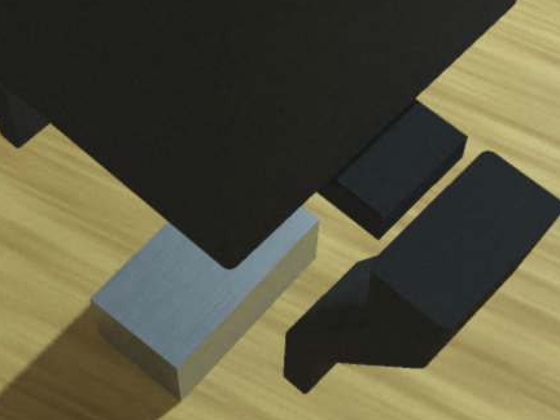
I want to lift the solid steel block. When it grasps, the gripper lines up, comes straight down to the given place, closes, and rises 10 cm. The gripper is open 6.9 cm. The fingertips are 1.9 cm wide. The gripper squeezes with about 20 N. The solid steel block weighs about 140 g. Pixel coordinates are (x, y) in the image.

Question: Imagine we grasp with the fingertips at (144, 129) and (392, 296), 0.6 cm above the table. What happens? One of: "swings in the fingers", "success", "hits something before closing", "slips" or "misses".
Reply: success
